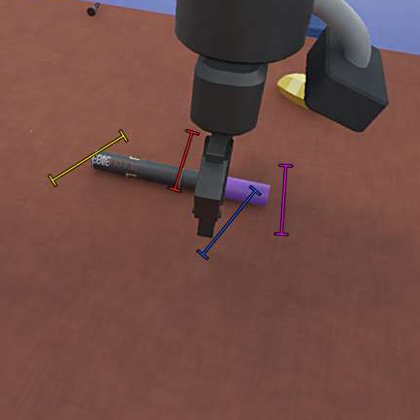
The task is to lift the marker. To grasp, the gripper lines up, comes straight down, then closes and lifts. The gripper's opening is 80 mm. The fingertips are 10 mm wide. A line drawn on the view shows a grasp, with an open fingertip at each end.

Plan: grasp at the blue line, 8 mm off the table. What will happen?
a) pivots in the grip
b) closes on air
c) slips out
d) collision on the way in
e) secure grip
d
